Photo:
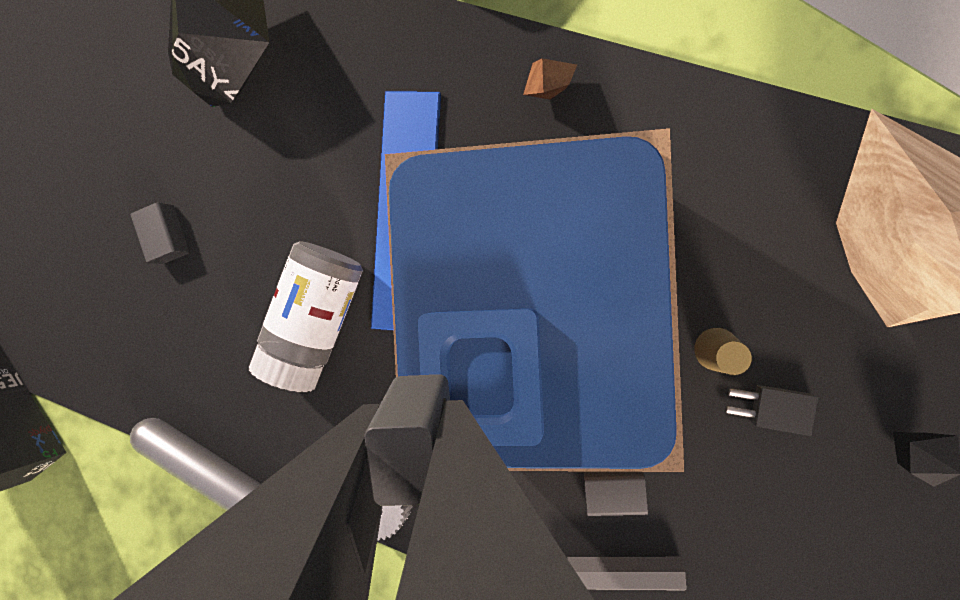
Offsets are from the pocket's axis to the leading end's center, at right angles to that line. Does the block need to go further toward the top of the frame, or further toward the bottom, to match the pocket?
Further toward the top
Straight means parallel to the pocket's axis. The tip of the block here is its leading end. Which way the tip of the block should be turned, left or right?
It should be turned to the right.
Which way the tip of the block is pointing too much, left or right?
It points too much to the left.
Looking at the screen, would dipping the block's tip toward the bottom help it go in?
Yes
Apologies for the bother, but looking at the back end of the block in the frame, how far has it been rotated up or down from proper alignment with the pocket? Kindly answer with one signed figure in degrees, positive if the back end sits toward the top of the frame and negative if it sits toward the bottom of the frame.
-14°
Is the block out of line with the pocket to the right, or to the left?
left
